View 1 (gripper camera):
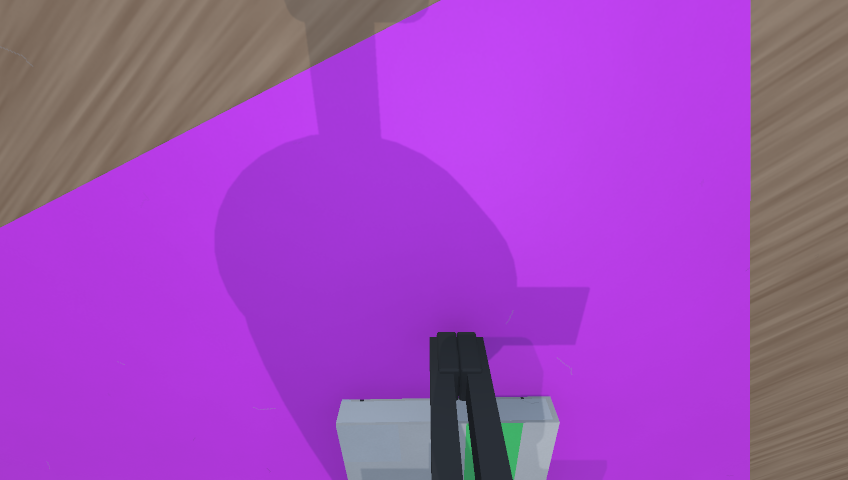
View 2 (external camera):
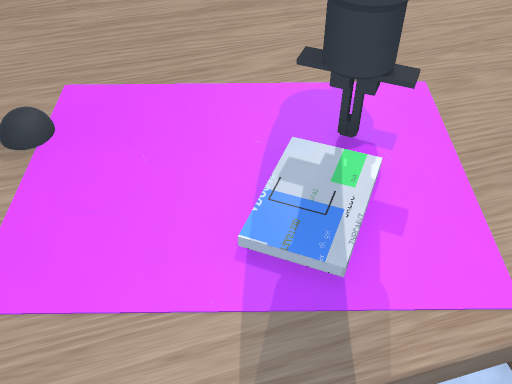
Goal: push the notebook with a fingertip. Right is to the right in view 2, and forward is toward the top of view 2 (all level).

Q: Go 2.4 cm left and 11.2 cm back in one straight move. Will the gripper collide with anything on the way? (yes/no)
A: yes
